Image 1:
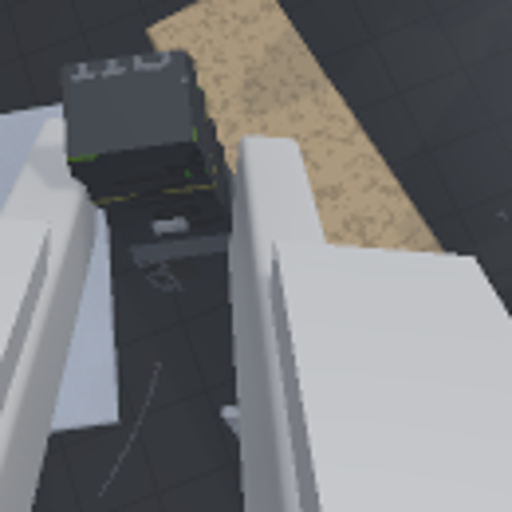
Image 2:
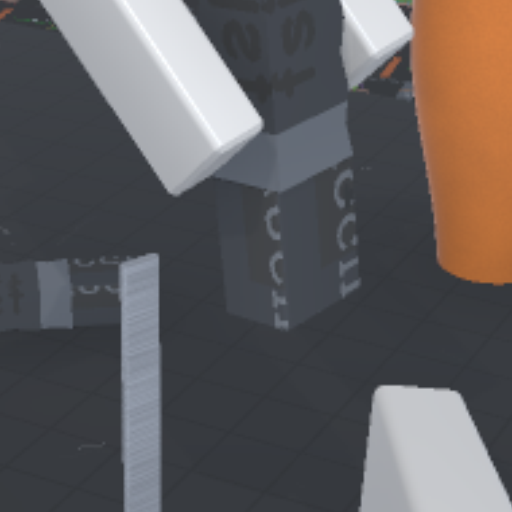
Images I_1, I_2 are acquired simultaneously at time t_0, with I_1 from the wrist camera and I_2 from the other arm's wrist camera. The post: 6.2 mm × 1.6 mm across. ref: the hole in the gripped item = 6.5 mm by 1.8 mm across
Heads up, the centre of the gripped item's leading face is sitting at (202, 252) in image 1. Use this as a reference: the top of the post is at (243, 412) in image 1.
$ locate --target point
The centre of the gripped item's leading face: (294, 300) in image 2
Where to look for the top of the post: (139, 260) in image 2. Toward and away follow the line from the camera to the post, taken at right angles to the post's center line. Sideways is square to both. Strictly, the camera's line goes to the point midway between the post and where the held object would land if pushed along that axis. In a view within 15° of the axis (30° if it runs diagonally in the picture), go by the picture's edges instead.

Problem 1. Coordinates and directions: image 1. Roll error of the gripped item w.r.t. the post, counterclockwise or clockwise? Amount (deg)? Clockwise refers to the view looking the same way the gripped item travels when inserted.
Counterclockwise, 9°
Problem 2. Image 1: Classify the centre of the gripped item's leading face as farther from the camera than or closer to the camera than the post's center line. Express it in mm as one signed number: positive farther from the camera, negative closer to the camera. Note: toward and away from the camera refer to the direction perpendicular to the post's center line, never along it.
24
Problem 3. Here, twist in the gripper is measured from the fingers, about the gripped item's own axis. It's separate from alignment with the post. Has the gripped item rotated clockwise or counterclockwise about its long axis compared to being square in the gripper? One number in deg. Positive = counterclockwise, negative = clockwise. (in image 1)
10
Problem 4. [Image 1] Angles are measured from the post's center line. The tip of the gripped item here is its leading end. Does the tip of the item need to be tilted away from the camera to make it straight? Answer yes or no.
no
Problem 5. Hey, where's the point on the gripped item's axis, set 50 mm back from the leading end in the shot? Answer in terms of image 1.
(143, 136)
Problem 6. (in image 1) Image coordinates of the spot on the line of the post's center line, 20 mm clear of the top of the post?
(218, 376)
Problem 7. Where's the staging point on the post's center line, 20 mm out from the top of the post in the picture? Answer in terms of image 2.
(138, 125)
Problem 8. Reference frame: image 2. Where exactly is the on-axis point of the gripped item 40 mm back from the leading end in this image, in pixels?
(269, 5)
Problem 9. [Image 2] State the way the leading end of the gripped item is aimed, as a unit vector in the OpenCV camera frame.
[0.08, 0.89, 0.45]
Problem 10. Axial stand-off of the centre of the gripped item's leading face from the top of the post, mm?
1 mm
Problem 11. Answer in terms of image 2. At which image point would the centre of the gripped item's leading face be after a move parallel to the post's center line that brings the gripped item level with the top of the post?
(293, 307)
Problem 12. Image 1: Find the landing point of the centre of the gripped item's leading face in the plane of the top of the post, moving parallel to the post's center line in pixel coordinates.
(203, 254)
